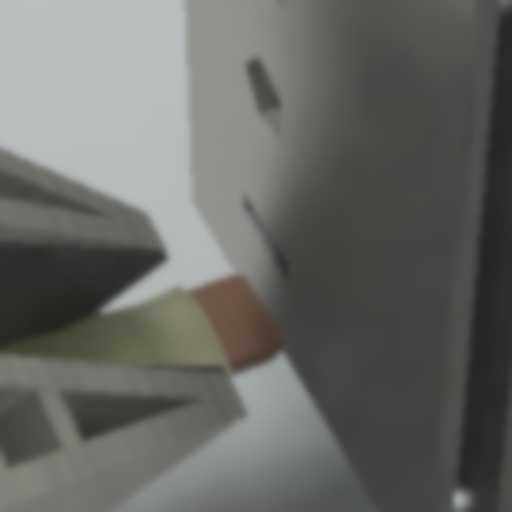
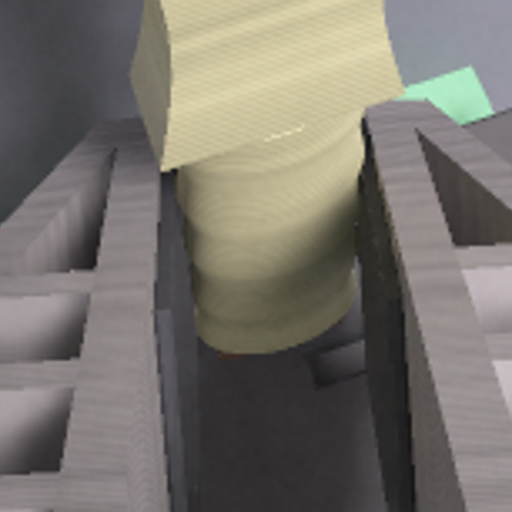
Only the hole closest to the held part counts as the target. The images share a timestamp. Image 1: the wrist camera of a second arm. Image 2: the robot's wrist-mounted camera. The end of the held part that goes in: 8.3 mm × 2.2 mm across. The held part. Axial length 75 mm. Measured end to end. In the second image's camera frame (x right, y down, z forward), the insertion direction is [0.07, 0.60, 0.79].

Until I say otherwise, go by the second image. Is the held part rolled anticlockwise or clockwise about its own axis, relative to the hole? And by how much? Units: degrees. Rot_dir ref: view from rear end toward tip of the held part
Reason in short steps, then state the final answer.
Across its tip, its midline runs from (224, 347) to (328, 313)
Matched to the hole, that would run from (224, 348) to (328, 312)
So it's rolled about 1° clockwise
Final answer: 1° clockwise
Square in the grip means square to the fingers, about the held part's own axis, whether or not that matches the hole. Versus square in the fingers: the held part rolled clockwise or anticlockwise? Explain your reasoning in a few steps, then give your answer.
Across its tip, its midline runs from (224, 347) to (328, 313)
Square in the fingers, that would run from (221, 333) to (331, 327)
So it's rolled about 15° anticlockwise
Final answer: Anticlockwise
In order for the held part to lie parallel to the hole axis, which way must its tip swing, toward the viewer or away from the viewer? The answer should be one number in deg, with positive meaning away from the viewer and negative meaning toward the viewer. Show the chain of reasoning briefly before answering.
If it were straight, the held part would be seen about 21° from end-on
It's seen about 17° from end-on
Its rear end leans 21 - 17 = 4° toward the viewer, so its tip points away from the viewer
Final answer: -4
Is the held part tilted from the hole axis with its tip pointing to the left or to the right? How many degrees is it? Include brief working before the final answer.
Tip at (276, 330)
30 mm back along its center line: (269, 155)
If it were straight, that would be at (268, 118)
The difference has a component of 1.5 px to the right
At about 18.59 px/mm, that's 1.5 / 18.59 = 0.1 mm
Its rear end leans asin(0.1 / 30) = 0° that way
Final answer: 0°
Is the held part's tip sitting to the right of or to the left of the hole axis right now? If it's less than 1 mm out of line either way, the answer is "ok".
Left
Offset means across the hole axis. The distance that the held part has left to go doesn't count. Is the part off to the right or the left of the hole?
It's off to the left.
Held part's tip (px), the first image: (263, 313)
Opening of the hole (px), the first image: (265, 237)
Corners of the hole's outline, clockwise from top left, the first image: (243, 193), (287, 263), (286, 281), (243, 211)
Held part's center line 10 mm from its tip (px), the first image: (156, 352)
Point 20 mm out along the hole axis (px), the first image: (47, 319)
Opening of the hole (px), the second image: (371, 347)
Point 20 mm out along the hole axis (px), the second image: (378, 219)
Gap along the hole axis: 2.9 mm
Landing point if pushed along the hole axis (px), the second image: (277, 347)
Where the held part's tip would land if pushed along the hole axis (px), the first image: (295, 301)
